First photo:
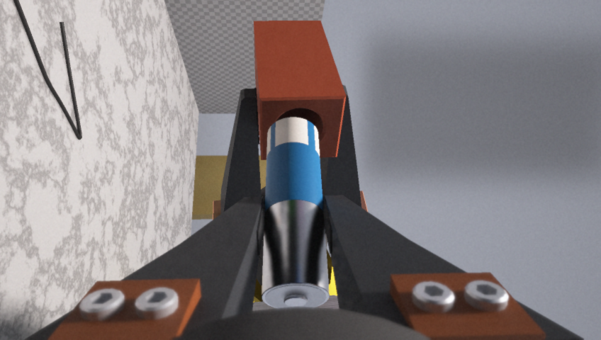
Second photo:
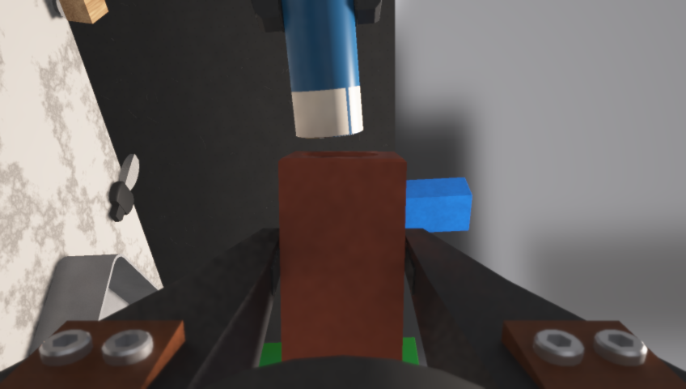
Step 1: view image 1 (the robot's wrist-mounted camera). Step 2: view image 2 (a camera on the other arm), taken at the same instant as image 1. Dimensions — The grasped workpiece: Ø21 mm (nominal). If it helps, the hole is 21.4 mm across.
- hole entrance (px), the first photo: (299, 130)
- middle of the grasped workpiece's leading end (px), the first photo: (292, 135)
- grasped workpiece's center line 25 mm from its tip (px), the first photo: (293, 182)
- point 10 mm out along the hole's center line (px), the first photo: (301, 145)
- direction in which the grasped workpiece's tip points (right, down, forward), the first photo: [-0.02, -0.77, 0.63]
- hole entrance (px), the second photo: (340, 154)
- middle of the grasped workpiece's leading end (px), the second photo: (329, 133)
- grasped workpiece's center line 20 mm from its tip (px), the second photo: (323, 67)
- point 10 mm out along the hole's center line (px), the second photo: (340, 121)
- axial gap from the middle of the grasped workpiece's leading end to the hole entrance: 6.4 mm
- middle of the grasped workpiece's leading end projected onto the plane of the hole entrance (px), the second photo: (329, 153)
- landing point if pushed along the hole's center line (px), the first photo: (291, 125)

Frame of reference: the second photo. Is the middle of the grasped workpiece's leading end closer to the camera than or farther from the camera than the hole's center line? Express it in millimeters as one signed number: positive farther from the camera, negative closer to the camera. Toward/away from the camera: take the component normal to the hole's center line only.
2.8

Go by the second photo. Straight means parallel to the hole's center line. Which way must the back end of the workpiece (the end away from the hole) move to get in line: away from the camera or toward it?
Away from the camera

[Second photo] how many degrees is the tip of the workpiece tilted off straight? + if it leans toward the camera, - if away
-6°

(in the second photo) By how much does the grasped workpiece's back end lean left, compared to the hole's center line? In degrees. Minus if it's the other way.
5
